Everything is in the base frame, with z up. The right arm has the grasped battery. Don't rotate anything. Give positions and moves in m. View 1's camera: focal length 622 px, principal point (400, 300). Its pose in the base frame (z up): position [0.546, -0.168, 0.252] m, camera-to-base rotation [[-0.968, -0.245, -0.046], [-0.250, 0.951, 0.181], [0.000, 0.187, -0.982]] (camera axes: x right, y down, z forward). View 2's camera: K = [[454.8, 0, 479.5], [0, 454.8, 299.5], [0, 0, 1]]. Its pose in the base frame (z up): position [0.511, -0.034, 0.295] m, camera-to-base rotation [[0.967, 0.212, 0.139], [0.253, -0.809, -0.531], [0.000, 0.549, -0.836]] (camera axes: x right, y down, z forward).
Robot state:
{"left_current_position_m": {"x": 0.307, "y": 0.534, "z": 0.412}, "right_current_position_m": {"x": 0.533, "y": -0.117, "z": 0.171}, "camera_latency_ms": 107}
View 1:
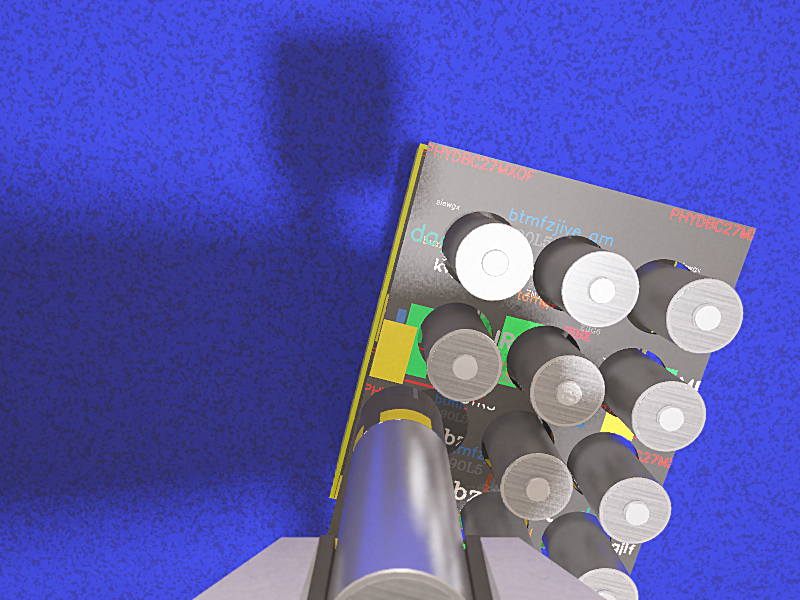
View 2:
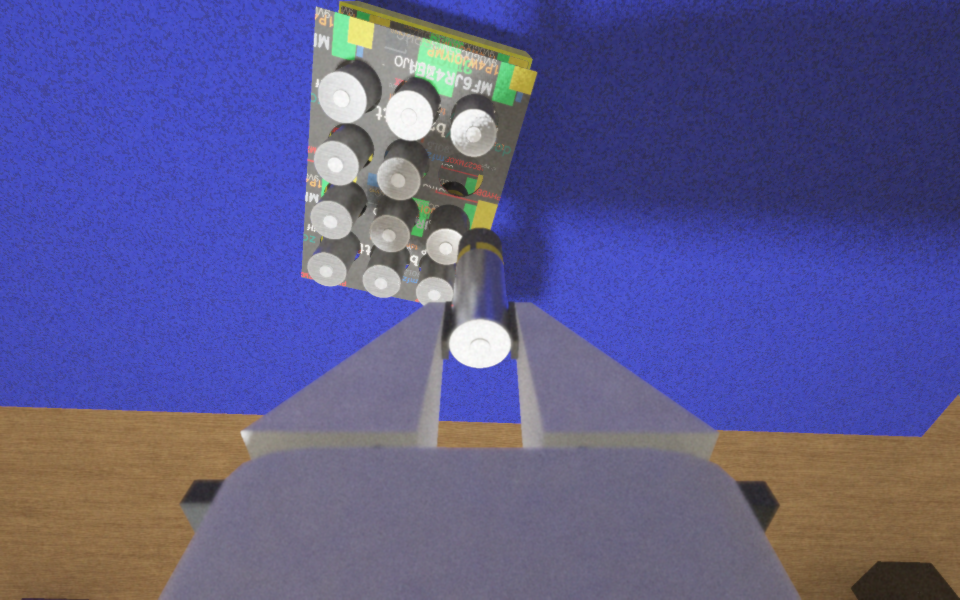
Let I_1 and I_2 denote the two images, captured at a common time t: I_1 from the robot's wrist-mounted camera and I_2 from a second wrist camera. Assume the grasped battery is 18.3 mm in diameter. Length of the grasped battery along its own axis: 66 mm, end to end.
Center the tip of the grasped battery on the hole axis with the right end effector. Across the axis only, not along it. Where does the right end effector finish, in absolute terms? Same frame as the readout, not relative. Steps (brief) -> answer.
Now at {"x": 0.533, "y": -0.117, "z": 0.171}
Move by {"x": -0.013, "y": 0.014, "z": 0.000}
x: 0.533 - 0.013 = 0.520
y: -0.117 + 0.014 = -0.103
z: 0.171 + 0.000 = 0.171
So: {"x": 0.520, "y": -0.103, "z": 0.171}
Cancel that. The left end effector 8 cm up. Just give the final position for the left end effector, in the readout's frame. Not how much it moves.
{"x": 0.307, "y": 0.534, "z": 0.492}
